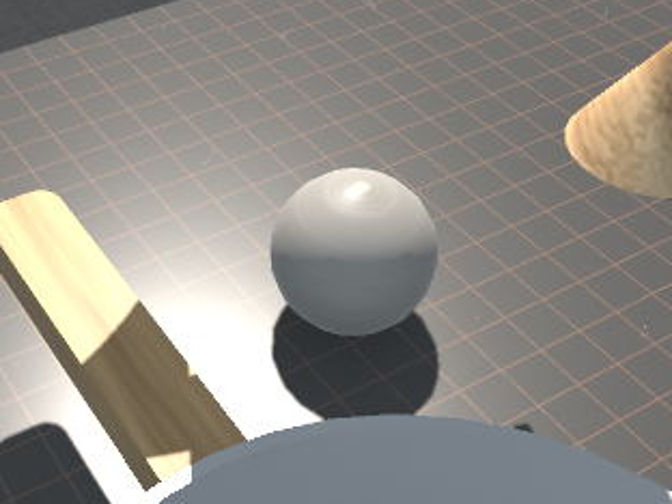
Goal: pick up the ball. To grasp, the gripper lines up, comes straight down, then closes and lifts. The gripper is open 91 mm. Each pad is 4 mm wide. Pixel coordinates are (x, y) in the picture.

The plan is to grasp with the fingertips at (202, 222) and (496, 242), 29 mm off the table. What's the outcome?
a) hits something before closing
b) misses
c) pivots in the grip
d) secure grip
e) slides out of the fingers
d
